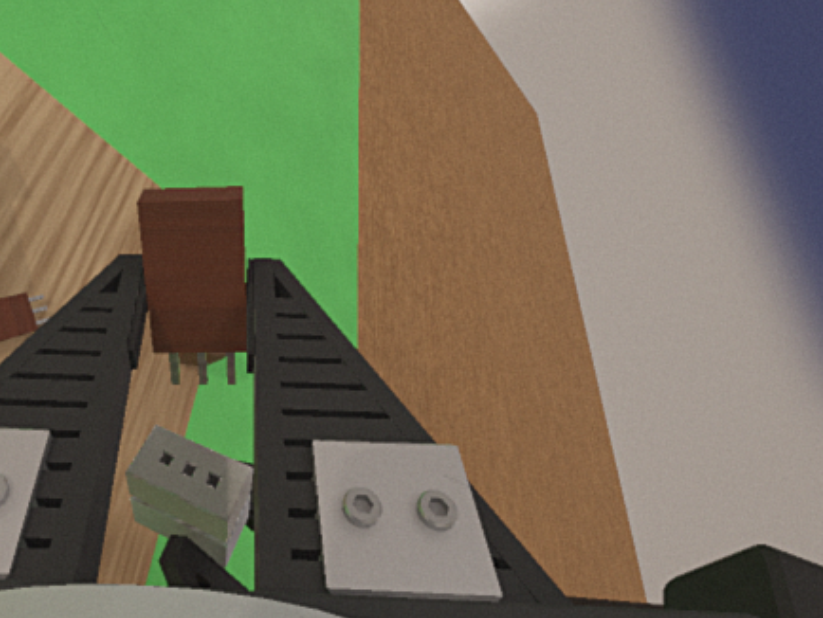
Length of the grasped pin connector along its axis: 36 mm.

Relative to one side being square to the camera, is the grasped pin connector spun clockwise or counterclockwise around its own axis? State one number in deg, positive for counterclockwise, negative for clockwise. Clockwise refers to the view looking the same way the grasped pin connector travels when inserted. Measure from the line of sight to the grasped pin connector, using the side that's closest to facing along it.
-6.0
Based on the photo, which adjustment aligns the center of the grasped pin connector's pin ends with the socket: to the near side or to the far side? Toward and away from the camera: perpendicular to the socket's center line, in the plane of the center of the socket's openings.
Near side
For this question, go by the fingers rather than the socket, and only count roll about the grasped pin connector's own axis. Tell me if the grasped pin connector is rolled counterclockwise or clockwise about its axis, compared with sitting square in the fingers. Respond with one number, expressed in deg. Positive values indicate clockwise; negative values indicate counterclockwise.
0.5
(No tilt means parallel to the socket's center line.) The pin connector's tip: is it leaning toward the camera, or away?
toward
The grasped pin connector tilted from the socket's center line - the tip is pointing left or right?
Right
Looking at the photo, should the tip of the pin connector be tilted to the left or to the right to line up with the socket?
To the left.
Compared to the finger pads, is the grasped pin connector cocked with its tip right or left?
Right
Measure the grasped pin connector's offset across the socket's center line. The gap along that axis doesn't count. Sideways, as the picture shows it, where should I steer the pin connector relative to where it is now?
Further left
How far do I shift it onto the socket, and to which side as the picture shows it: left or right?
3.2 mm to the left
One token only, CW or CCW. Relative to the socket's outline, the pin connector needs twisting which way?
CW
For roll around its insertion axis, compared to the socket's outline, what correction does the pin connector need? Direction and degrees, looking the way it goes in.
Clockwise 23.5°
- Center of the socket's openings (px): [189, 469]
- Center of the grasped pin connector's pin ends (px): [203, 382]
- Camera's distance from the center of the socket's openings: 11.8 cm
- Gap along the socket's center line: 17.8 mm
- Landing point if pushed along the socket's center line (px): [204, 434]
